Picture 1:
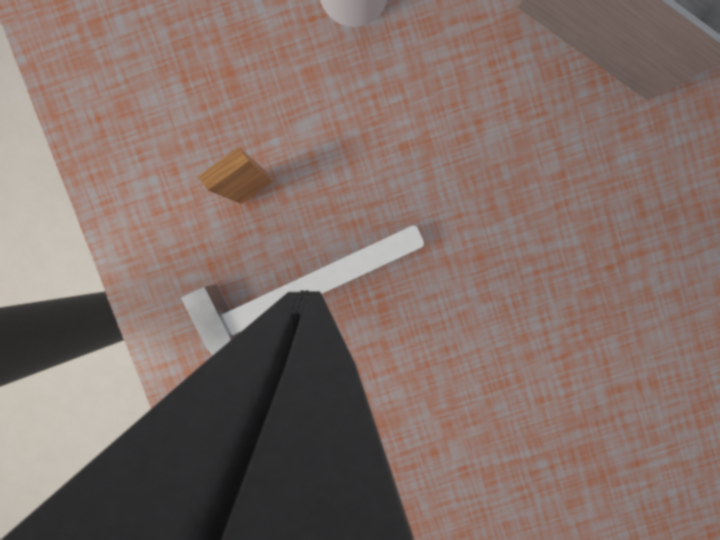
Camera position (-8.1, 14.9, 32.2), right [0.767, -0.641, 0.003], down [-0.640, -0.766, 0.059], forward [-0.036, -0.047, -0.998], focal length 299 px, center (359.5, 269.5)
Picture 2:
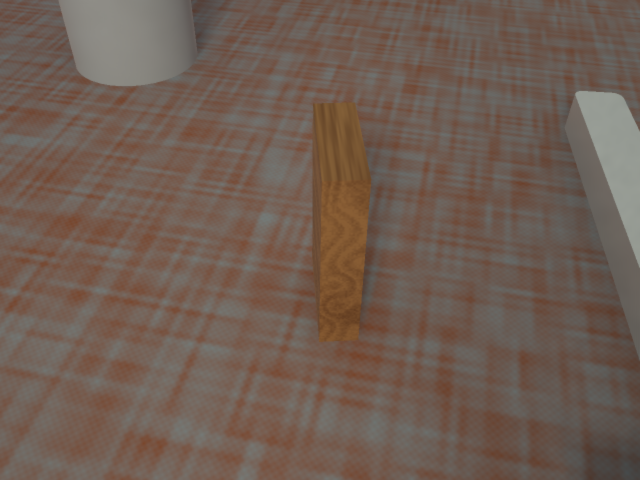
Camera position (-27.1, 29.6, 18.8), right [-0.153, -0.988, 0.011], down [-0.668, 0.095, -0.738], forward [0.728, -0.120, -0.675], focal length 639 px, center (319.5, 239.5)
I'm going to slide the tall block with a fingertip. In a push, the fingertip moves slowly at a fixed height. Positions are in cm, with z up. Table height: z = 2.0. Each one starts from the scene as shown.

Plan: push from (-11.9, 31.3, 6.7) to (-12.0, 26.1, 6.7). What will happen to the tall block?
It starts to tip over.

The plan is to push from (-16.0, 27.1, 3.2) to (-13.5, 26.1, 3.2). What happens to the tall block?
It slides, and turns counterclockwise by about 20° (seen from above).

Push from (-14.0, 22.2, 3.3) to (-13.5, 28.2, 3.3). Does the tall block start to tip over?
No.
